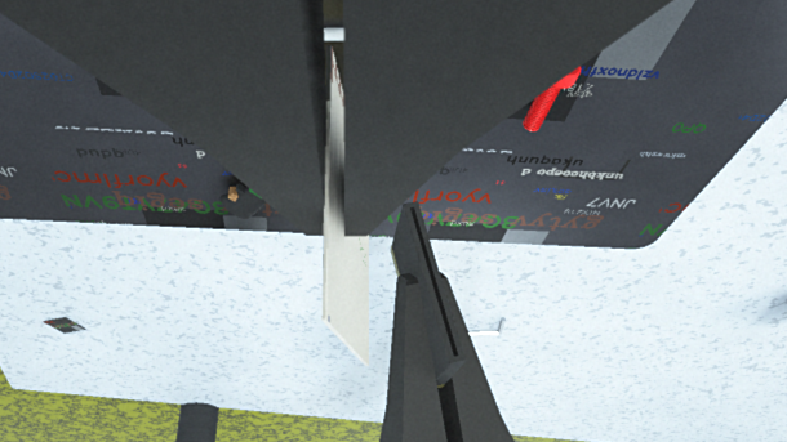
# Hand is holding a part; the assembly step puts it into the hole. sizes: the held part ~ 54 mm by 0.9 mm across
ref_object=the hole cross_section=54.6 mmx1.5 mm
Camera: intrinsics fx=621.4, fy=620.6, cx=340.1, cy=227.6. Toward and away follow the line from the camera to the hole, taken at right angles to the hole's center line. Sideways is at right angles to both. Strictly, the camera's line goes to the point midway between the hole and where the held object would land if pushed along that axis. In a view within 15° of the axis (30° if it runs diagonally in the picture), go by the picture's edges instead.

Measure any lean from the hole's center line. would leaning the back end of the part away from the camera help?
yes
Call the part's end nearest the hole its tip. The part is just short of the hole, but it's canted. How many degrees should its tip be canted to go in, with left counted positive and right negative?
+6°
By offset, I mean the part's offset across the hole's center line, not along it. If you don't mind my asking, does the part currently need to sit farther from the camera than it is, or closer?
farther
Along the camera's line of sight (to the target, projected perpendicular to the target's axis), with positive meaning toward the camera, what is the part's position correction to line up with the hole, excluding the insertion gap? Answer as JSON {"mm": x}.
{"mm": -13.4}
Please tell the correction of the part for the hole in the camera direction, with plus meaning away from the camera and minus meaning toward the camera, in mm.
+13.4 mm
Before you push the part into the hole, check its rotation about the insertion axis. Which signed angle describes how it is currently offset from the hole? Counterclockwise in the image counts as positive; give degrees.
-13°
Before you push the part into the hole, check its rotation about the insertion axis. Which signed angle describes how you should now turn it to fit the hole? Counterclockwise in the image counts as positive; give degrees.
+13°
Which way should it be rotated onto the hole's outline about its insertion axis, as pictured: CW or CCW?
CCW
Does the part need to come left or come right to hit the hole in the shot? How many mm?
Right, 19.9 mm
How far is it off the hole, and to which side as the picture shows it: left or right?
19.9 mm to the left
